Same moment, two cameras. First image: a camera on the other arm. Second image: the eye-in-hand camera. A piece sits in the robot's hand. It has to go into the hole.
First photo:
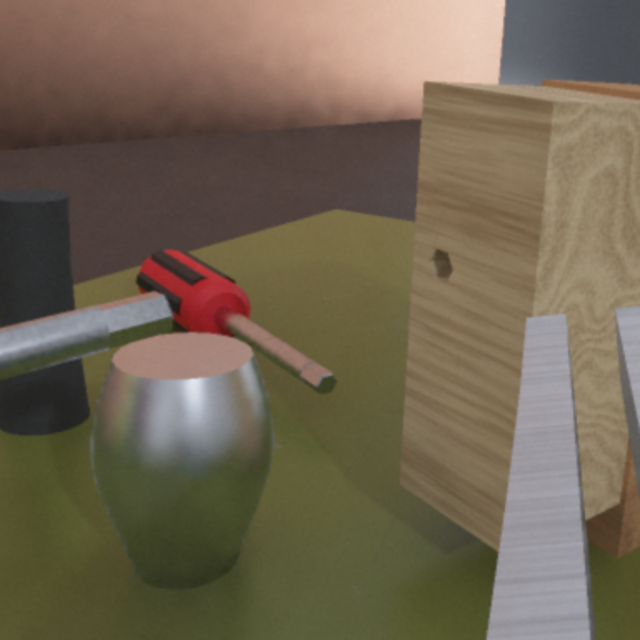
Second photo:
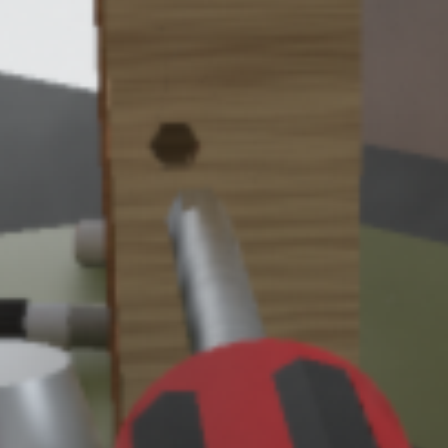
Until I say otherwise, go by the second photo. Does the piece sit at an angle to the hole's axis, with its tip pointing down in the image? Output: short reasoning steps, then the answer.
Tip at x=197, y=214
50 mm back along its center line: x=233, y=366
If it were straight, that would be at x=230, y=304
The difference has a component of 63.1 px down in the image
At about 10.96 px/mm, that's 63.1 / 10.96 = 5.8 mm
Its back end leans asin(5.8 / 50) = 7° that way, so its tip points up in the image
Answer: no
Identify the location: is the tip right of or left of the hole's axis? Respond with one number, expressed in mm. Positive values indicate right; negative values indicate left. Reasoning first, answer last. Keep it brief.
Tip at x=197, y=214, hole at x=175, y=146
Gap along the axis ≈ 57.5 mm
Pushed straight in, it lands at x=174, y=152
Its miss has a component of 0.9 px left
Scale that way ≈ 6.81 px/mm
Offset = 0.9 / 6.81 = 0.1 mm
Answer: -0.1
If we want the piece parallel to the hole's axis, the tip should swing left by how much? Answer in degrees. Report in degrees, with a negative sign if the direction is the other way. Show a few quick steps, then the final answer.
Tip at x=197, y=214
50 mm back along its center line: x=233, y=366
If it were straight, that would be at x=230, y=304
The difference has a component of 3.2 px right
At about 11.23 px/mm, that's 3.2 / 11.23 = 0.3 mm
Its back end leans asin(0.3 / 50) = 0° that way
Answer: 0
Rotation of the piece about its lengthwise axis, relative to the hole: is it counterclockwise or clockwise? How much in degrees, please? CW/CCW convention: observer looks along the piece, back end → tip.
counterclockwise, 5°
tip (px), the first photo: x=165, y=310
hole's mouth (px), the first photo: x=441, y=266
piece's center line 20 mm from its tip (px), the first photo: x=29, y=346
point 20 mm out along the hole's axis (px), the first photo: x=360, y=277
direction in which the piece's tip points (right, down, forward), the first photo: [0.71, -0.23, 0.67]
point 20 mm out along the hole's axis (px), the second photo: x=181, y=164
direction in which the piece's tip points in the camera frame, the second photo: [-0.06, -0.46, 0.89]
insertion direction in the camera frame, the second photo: [-0.06, -0.35, 0.93]
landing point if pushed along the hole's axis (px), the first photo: x=440, y=269
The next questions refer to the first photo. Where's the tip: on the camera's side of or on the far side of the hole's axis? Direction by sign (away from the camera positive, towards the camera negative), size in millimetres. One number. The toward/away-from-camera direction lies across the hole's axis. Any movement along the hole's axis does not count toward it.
0.4
